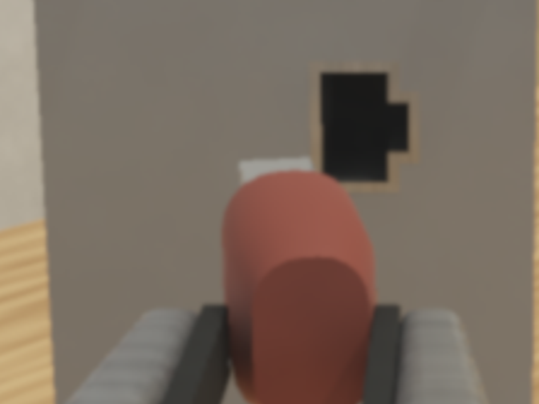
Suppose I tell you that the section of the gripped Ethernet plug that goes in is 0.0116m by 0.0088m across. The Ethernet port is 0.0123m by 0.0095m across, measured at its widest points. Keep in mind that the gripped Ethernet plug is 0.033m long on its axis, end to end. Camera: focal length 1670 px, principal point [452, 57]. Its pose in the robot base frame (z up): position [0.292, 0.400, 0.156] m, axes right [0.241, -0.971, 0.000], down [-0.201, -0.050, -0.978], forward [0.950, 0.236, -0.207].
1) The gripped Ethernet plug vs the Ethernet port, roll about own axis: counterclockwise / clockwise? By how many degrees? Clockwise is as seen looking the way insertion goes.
0°
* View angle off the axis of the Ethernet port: 15°
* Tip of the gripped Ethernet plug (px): [275, 217]
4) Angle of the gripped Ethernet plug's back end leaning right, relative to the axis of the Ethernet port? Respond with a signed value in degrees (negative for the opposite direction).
10
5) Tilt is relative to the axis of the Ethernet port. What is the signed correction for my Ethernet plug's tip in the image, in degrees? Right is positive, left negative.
10°
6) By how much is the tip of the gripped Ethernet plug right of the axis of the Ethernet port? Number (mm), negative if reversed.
-5.1
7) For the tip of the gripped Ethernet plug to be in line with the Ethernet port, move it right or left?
Right
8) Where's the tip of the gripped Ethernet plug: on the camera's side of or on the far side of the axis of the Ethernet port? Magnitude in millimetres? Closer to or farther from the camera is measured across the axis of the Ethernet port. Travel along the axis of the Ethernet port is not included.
Far side, 4.9 mm
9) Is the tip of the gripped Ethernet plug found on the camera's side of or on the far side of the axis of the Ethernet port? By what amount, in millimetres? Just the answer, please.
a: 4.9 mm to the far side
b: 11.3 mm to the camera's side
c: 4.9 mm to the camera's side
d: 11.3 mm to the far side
a
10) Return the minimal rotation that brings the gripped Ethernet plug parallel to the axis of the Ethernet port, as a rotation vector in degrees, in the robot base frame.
[0, 0, -11]
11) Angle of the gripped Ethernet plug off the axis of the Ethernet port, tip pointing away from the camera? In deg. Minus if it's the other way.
3
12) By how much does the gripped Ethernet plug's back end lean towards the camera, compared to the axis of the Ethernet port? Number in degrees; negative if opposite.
3
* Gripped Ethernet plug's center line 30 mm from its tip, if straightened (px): [236, 333]
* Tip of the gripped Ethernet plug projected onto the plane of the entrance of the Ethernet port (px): [297, 156]
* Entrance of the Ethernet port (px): [354, 127]
